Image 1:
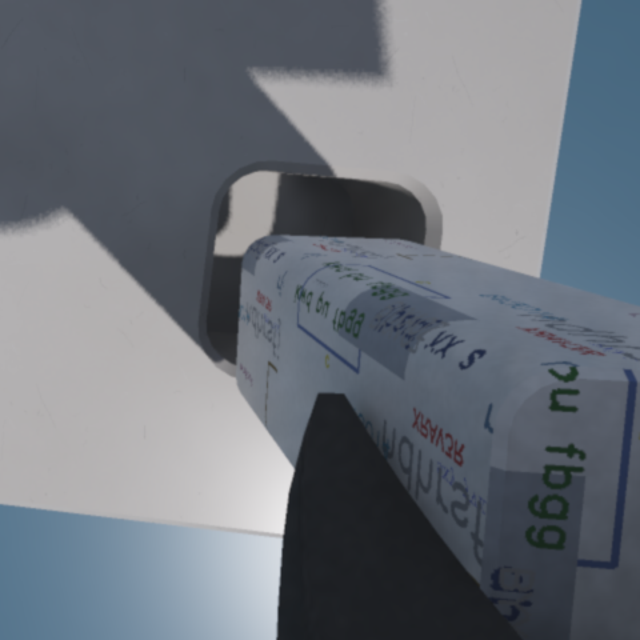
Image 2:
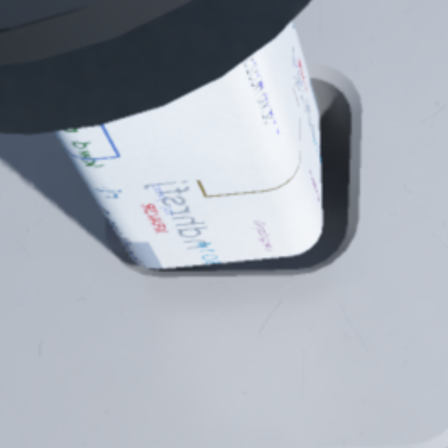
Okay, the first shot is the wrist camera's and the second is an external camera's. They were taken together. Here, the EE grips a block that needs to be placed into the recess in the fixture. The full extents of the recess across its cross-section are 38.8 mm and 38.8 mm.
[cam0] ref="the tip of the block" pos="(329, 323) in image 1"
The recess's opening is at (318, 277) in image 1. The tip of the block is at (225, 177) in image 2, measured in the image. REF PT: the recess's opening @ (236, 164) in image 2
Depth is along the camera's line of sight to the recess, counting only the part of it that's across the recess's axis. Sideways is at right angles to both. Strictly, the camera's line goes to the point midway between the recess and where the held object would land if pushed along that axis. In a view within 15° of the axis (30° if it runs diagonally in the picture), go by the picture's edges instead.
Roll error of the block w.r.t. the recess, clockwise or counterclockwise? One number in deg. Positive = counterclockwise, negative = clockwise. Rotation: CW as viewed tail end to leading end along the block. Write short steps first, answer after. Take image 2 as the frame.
Across its leading end, its midline runs from (134, 186) to (316, 168)
Matched to the recess, that would run from (134, 181) to (316, 174)
So it's rolled about 4° counterclockwise
Final answer: 4
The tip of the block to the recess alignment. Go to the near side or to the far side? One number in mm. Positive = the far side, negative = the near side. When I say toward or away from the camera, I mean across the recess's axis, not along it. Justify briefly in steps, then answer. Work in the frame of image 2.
Image 2: leading end at (225, 177), recess at (236, 164)
Image 1: leading end at (329, 323), recess at (318, 277)
Let g be the gap along the axis, d the offset away from image 2's camera, and s the offset to the right in image 2
s ≈ -2.4 mm
In image 2 it looks -1.5 mm out along the axis: 0.53 g + 0.85 d + 0.01 s = -1.5
In image 1 it looks 4.8 mm out along the axis: 0.37 g - 0.54 d + 0.76 s = 4.8
Solving: g = 8.0 mm, d = -6.8 mm
Final answer: 6.8
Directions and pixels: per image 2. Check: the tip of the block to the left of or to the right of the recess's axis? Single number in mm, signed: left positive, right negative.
2.4
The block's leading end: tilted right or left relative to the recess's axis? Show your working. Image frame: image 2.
Leading end at (225, 177)
20 mm back along its center line: (198, 114)
If it were straight, that would be at (205, 111)
The difference has a component of 7.4 px left
At about 6.62 px/mm, that's 7.4 / 6.62 = 1.1 mm
Its tail end leans asin(1.1 / 20) = 3° that way, so its leading end points right
Final answer: Right
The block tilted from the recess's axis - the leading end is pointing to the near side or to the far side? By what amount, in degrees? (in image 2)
0°
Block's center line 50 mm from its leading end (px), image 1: (469, 419)
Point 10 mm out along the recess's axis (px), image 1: (339, 286)
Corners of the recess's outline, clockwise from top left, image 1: (226, 167), (438, 185), (409, 387), (203, 365)
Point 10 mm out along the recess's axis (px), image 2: (227, 134)
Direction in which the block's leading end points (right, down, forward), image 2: [0.04, 0.48, 0.88]
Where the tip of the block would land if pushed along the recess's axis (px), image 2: (232, 201)
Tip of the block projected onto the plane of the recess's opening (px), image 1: (312, 314)
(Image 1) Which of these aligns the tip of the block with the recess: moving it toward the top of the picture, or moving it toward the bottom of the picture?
Up
